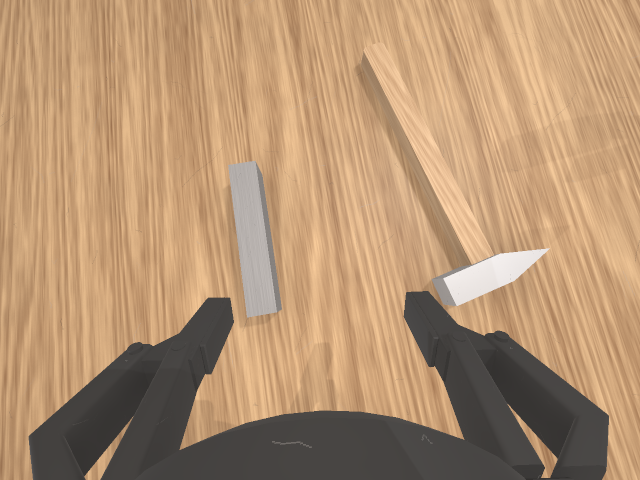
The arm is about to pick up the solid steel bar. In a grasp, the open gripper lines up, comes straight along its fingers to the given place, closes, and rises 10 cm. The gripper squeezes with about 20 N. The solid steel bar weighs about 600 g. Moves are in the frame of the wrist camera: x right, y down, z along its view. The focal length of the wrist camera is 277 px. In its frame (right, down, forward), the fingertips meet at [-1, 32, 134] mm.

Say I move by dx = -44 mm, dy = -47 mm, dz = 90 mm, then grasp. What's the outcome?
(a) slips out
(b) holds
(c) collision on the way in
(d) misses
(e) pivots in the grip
b

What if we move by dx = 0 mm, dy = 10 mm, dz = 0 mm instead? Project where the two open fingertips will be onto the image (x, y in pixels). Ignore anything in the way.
[231, 331] and [403, 326]

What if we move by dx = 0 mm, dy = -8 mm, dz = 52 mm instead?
[256, 278] and [381, 274]

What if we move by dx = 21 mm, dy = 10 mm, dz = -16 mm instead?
[269, 344] and [464, 337]

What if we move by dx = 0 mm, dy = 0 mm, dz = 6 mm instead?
[236, 306] and [400, 301]

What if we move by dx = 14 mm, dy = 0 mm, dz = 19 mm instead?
[268, 301] and [418, 296]

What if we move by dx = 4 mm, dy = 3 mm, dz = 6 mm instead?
[243, 313] and [408, 308]

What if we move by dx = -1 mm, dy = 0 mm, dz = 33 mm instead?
[247, 296] and [385, 291]
